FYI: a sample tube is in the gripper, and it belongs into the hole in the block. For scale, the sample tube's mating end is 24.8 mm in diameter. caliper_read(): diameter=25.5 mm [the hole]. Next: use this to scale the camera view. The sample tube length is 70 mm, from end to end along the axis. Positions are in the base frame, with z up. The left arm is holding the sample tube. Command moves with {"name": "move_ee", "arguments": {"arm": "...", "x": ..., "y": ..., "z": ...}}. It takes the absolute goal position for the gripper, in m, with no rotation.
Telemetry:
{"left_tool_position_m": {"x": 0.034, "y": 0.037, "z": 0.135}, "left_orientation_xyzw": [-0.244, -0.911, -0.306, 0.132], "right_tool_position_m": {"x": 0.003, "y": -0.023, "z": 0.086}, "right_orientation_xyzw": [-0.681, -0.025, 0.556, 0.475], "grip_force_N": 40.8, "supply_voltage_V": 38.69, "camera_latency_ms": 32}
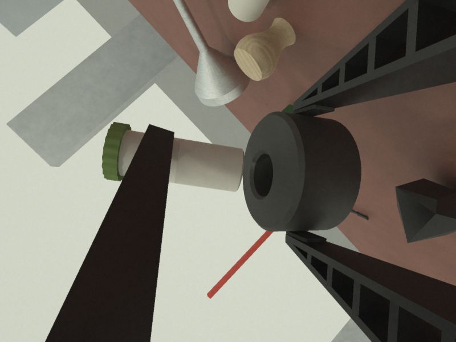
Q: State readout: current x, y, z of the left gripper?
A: {"x": 0.034, "y": 0.037, "z": 0.135}
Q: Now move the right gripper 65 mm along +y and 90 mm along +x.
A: {"name": "move_ee", "arguments": {"arm": "right", "x": 0.093, "y": 0.042, "z": 0.086}}
